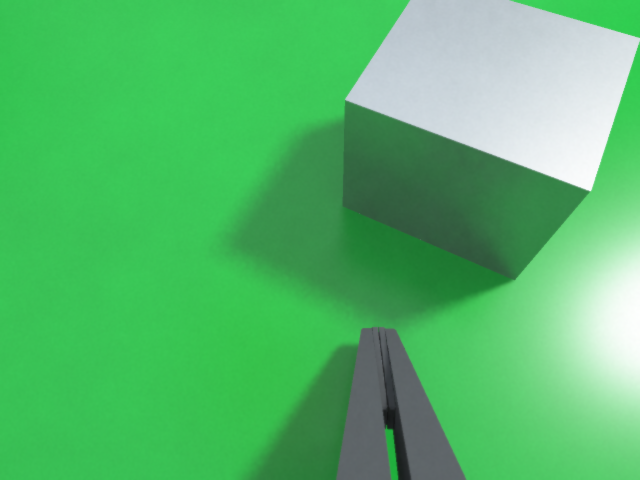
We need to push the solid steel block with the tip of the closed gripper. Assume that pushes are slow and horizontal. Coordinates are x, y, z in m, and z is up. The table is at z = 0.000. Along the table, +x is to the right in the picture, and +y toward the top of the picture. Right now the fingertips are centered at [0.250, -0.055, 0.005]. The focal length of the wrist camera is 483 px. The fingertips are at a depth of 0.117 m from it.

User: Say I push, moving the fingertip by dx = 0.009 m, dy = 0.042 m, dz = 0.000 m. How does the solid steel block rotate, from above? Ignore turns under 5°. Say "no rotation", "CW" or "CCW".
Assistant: CW
